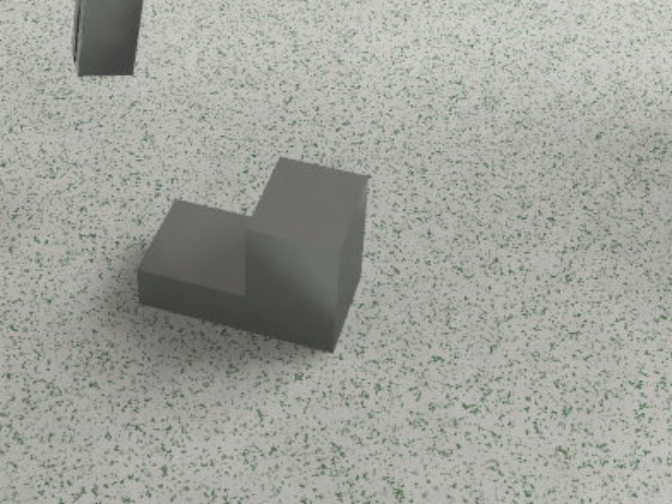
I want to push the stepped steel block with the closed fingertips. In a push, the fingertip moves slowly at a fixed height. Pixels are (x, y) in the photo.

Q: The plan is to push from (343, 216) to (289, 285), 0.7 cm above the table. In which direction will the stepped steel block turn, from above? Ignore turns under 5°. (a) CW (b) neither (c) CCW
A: a
